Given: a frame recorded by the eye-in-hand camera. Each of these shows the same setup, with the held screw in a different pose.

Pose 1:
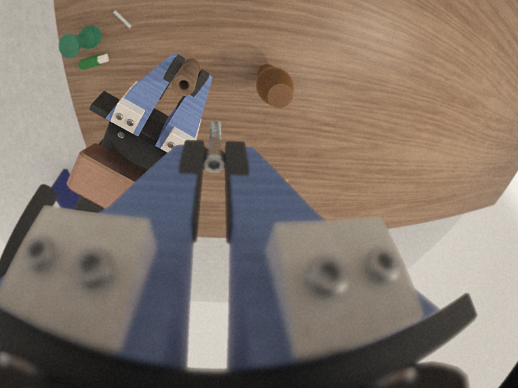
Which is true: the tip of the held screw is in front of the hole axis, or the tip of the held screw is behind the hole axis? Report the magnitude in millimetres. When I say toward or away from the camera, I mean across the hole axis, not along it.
Behind, 2.6 mm

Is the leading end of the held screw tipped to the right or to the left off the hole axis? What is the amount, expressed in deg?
Right, 1 degree

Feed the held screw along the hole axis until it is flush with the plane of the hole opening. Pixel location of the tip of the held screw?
[215, 96]

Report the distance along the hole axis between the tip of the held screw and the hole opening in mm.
29.5 mm

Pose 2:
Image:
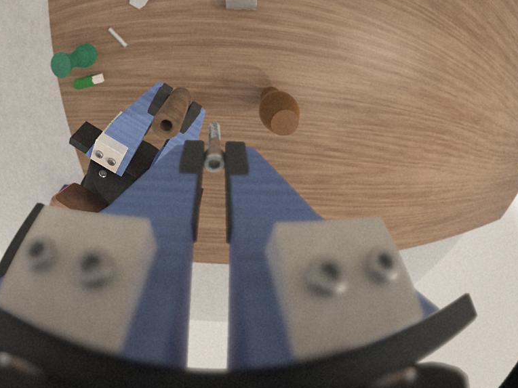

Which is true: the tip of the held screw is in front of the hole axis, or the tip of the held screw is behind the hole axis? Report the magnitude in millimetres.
In front, 5.9 mm

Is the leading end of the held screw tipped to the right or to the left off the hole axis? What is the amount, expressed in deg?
Left, 2 degrees

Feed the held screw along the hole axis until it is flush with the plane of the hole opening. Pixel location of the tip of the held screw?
[214, 124]

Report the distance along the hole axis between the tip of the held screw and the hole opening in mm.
1.5 mm

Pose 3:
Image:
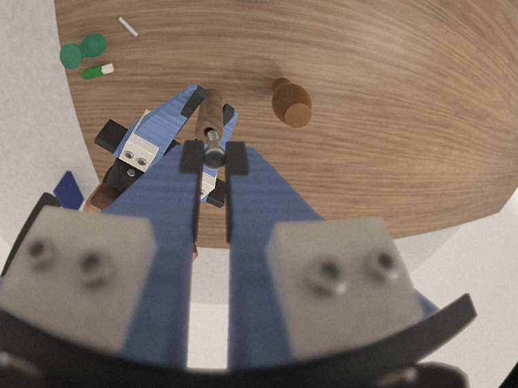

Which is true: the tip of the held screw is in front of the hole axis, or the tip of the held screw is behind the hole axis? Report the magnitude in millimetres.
In front, 1.8 mm

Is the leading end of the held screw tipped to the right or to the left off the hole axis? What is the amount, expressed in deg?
Left, 2 degrees

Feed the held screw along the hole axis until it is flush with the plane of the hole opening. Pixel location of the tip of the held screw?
[212, 129]

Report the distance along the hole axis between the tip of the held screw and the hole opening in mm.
4.3 mm

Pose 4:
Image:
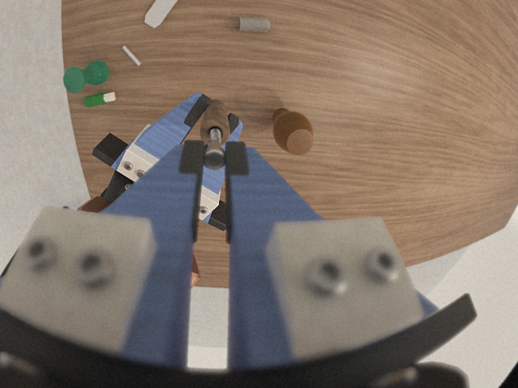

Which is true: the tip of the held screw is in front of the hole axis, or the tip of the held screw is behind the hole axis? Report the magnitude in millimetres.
Behind, 0.1 mm

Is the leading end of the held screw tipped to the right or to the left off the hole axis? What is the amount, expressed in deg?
0 degrees

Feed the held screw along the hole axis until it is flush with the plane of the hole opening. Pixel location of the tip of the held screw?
[215, 133]

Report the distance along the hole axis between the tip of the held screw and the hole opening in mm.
0.2 mm

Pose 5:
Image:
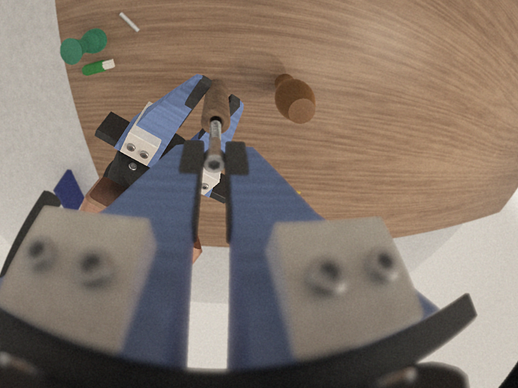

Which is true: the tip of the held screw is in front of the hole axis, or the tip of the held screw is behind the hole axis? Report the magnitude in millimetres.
In front, 0.2 mm

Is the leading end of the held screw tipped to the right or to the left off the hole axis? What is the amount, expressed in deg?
0 degrees

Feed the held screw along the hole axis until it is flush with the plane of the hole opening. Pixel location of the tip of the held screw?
[215, 121]

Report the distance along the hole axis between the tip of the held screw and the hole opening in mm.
2.5 mm

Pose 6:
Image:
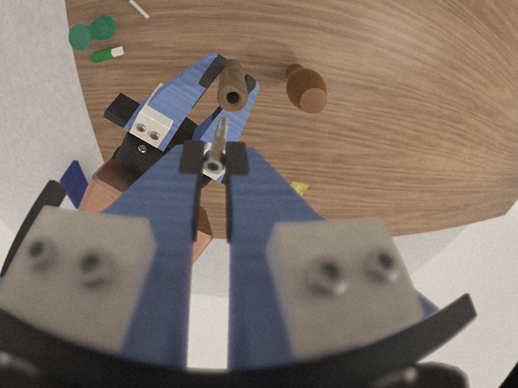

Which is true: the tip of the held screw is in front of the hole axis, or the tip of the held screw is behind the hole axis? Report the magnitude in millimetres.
Behind, 7.0 mm

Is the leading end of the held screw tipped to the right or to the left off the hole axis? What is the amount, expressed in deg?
Right, 6 degrees

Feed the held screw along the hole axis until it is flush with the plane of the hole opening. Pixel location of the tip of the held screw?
[224, 116]

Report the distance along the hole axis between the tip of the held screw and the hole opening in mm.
3.6 mm

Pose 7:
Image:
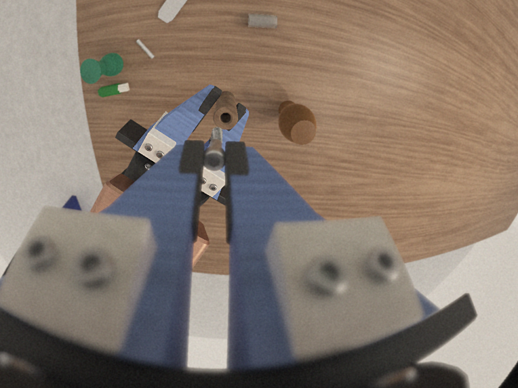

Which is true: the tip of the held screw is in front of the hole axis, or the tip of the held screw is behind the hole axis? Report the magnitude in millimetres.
In front, 0.5 mm

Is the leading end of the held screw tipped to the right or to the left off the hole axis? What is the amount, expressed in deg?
0 degrees

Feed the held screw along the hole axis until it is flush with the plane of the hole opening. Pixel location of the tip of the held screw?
[219, 116]

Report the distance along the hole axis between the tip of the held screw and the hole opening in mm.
19.5 mm

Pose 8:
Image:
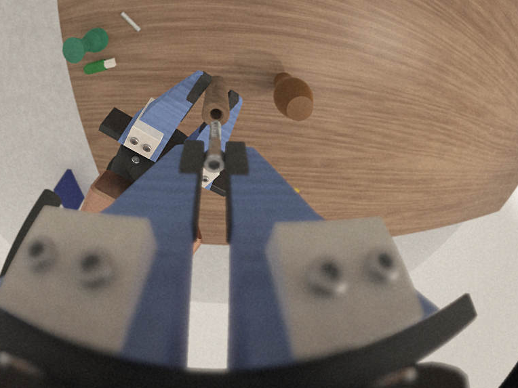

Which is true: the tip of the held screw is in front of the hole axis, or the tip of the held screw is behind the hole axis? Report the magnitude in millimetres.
0.0 mm

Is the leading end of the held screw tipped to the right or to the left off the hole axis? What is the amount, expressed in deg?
0 degrees

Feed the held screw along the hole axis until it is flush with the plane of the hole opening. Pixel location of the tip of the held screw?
[215, 114]

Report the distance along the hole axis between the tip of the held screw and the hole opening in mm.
8.6 mm
